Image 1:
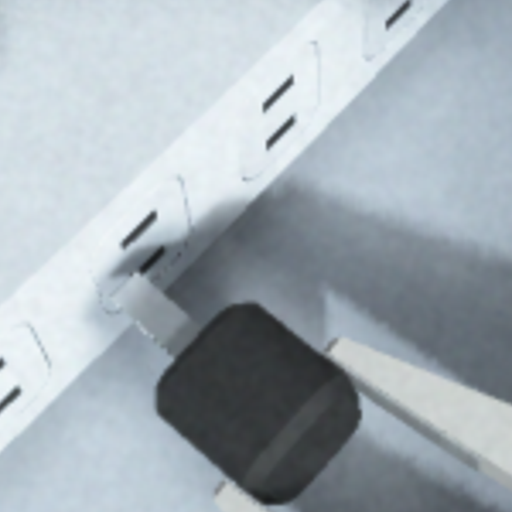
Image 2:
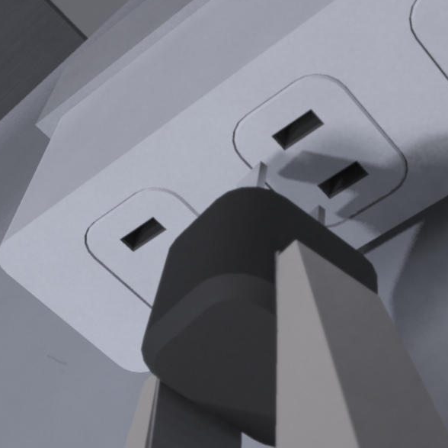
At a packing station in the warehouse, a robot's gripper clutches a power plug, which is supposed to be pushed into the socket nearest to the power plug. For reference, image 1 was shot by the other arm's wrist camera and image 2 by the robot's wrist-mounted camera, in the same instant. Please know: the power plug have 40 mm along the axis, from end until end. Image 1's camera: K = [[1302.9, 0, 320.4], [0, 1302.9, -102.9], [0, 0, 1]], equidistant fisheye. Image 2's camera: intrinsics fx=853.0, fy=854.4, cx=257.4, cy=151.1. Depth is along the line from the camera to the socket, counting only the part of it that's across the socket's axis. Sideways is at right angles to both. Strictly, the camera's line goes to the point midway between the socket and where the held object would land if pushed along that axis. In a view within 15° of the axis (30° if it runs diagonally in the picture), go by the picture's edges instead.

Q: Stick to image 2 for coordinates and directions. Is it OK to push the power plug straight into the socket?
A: No. Swing the power plug's back end 3° right, pivoting on its leading end. Twist it 11° clockwise, as seen from its back end. Shift the power plug 6.7 mm right and 4.4 mm toward the camera. Then push it straight in.

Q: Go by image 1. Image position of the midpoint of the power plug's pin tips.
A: [134, 296]

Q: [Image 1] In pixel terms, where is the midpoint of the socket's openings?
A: [143, 247]

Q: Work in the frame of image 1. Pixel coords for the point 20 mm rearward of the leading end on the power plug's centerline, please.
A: [220, 371]

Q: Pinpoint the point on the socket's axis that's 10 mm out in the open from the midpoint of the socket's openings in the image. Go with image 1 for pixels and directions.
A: [186, 281]

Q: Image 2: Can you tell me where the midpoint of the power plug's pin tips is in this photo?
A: [281, 195]

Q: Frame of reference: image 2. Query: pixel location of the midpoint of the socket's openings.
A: [320, 155]

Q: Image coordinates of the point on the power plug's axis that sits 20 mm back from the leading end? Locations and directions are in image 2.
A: [271, 273]

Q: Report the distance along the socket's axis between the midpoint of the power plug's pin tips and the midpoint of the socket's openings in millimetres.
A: 5.5 mm

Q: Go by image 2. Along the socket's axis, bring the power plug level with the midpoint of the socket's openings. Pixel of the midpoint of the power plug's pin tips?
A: [281, 177]

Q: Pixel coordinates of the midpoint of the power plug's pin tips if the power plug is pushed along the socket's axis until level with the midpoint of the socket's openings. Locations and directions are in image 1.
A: [110, 277]

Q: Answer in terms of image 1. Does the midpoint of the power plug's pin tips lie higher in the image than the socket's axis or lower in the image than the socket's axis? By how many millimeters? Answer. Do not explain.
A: 7.5 mm lower

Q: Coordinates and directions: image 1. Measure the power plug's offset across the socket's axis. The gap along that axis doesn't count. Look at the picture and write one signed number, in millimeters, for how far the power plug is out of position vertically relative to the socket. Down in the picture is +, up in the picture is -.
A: +7.5 mm

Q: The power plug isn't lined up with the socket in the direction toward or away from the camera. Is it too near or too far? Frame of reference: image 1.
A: Too near
